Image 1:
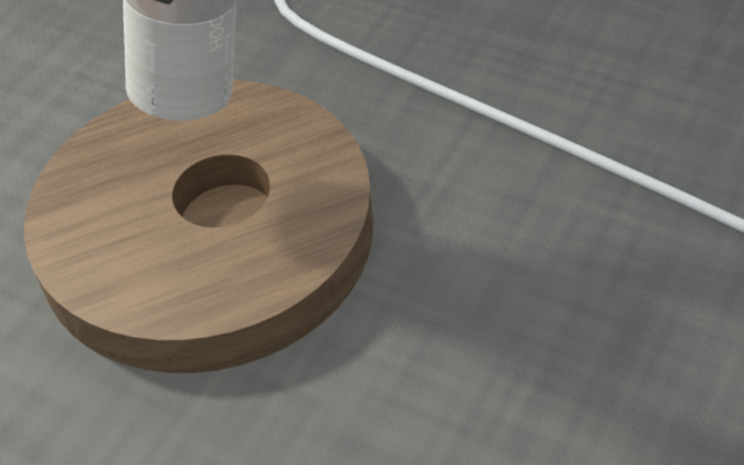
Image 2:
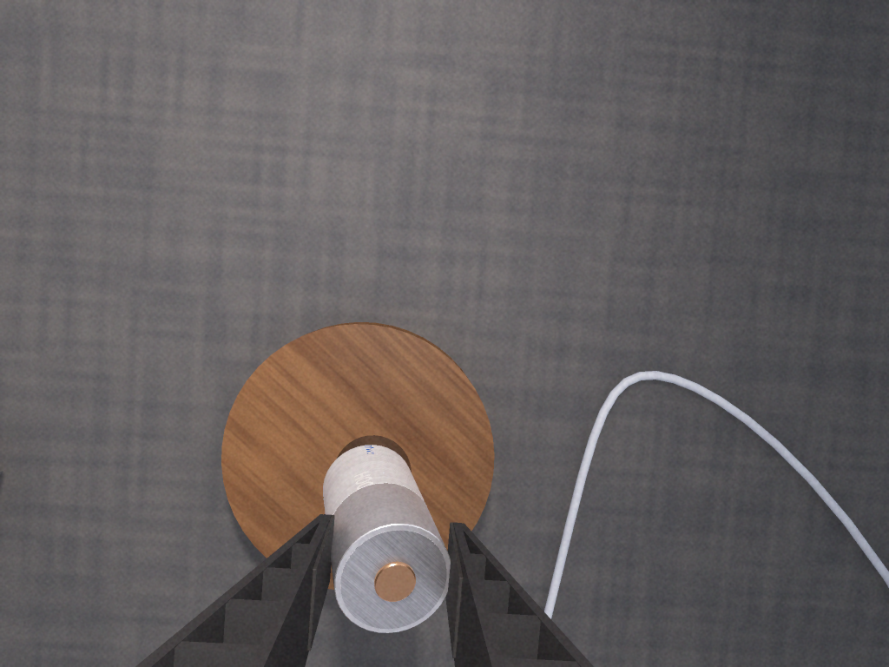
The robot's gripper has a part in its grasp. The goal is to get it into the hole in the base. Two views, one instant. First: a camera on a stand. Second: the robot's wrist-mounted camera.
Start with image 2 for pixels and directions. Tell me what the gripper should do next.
Swing the part's back end 11 degrees left and 5 degrees to the near side, pivoting on its leading end. Shift the part 5.7 mm to the far side. Then push it straight in.
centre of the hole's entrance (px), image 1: (221, 190)
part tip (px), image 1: (179, 89)
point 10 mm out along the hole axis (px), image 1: (214, 164)
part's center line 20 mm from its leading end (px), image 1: (180, 20)
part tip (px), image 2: (368, 487)
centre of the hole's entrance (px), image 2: (372, 473)
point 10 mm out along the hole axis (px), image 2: (370, 482)
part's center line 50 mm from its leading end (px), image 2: (394, 580)
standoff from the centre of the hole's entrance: 34.4 mm
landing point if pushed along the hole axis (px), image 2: (374, 457)
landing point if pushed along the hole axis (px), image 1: (203, 183)
